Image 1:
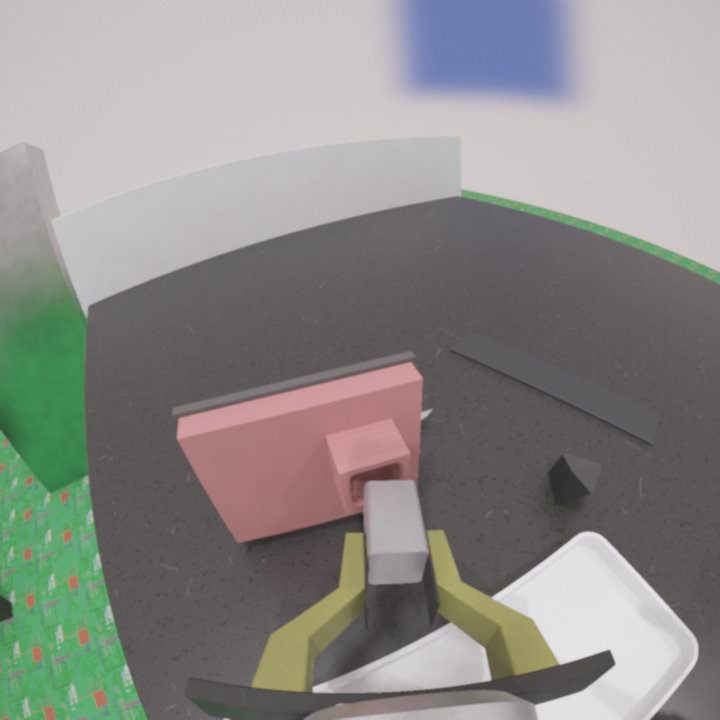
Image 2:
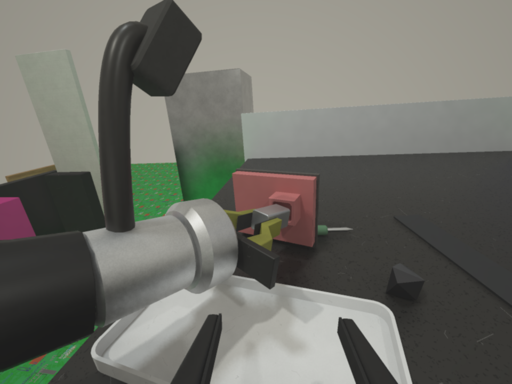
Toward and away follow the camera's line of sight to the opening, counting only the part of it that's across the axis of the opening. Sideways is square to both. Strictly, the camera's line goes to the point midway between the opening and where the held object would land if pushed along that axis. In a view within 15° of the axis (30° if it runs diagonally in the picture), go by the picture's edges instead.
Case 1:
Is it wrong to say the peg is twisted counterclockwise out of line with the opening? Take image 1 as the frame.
Yes
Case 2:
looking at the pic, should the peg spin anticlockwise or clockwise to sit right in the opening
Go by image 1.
anticlockwise
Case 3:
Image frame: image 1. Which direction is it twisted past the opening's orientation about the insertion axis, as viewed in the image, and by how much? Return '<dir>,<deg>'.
clockwise,6
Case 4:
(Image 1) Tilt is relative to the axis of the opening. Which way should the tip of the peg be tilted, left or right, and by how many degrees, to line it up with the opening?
Left, 12 degrees
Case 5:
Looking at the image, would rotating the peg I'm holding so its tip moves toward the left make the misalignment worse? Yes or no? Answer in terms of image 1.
No
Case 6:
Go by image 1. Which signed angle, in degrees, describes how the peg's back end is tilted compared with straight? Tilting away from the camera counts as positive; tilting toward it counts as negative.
-14°
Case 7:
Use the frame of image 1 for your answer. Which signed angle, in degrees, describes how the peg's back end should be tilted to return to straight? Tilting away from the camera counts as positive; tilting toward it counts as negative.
+14°
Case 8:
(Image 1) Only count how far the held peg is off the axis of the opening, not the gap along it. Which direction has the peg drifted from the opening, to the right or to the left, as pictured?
It has drifted to the right.
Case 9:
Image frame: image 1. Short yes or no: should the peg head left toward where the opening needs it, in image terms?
Yes
